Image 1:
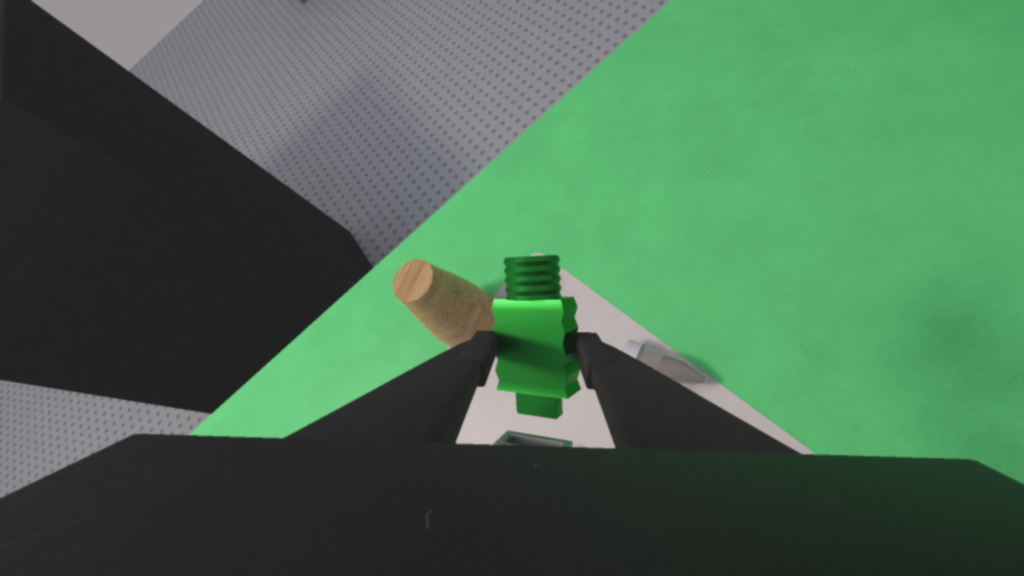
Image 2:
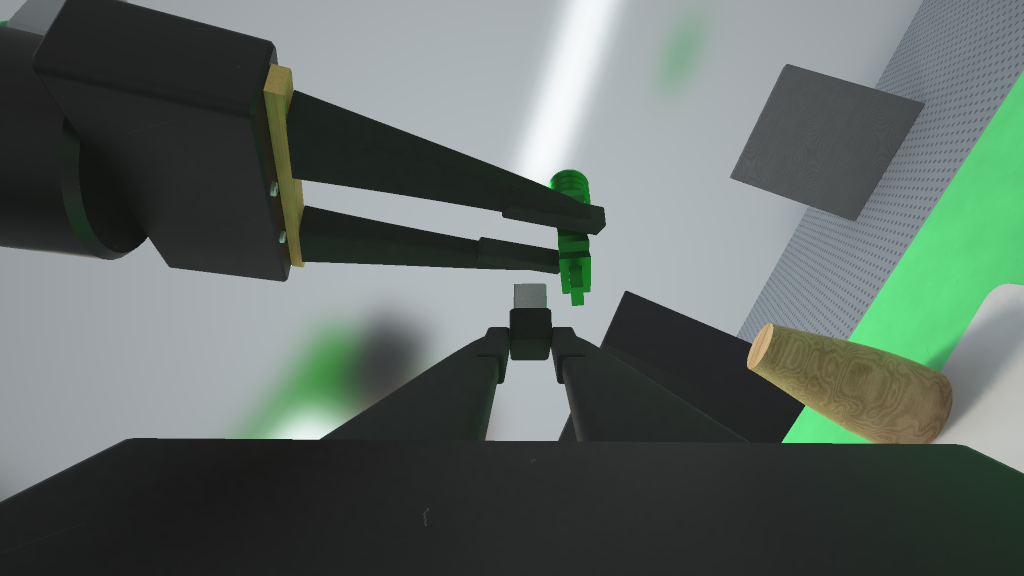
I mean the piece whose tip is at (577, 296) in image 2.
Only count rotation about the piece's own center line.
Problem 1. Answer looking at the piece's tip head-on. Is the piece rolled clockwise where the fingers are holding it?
No
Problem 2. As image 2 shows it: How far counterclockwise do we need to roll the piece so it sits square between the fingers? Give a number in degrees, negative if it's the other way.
-28
